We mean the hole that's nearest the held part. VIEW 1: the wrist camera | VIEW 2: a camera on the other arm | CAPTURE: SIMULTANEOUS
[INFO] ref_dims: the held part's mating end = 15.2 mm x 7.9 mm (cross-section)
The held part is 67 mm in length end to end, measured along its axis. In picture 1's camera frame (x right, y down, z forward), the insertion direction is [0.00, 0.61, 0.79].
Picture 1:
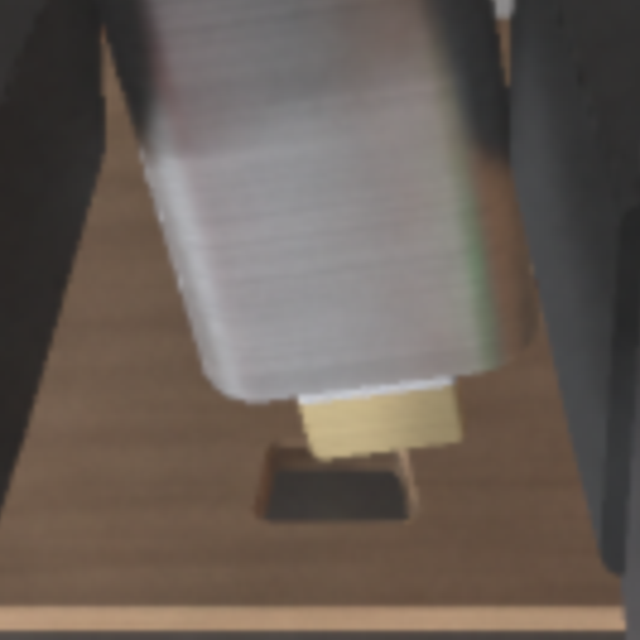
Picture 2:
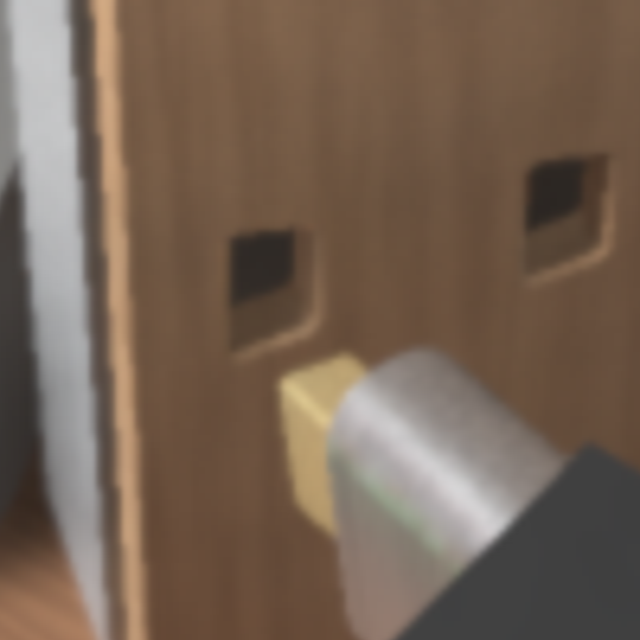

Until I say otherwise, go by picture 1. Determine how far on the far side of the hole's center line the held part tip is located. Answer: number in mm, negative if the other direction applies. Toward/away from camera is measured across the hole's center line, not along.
1.1
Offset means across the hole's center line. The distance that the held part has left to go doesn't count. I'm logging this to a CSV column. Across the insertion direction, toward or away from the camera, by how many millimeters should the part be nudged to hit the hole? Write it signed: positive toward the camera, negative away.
1.1
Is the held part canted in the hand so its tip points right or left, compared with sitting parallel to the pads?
Right
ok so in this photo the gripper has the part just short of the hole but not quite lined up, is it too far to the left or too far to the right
too far to the right
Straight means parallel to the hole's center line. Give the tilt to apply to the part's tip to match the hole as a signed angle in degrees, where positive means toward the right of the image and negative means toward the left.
-10°
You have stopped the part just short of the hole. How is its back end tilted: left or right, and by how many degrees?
Left, 10°
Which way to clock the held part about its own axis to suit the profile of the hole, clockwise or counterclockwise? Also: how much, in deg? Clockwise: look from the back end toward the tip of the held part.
Clockwise, 3°
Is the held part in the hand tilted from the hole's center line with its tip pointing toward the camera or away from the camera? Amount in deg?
Toward, 15°
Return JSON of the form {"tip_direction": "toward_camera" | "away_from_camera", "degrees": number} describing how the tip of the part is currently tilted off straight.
{"tip_direction": "toward_camera", "degrees": 15}
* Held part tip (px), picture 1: (389, 421)
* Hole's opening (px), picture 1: (336, 480)
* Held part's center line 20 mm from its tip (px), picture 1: (357, 274)
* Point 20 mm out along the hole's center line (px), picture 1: (337, 391)
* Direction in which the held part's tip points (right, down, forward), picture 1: [0.16, 0.79, 0.59]
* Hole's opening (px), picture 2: (272, 291)
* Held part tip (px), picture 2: (322, 422)
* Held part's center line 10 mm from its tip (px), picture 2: (387, 483)
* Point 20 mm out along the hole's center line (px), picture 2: (343, 456)
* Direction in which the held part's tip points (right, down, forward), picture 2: [-0.60, -0.41, 0.68]
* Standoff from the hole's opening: 11.9 mm
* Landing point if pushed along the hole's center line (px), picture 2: (281, 326)
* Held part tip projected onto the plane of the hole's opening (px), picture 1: (386, 472)
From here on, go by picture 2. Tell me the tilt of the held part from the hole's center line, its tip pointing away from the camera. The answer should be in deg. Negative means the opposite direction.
5
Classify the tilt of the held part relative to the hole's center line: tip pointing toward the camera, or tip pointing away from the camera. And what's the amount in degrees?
Away, 5°
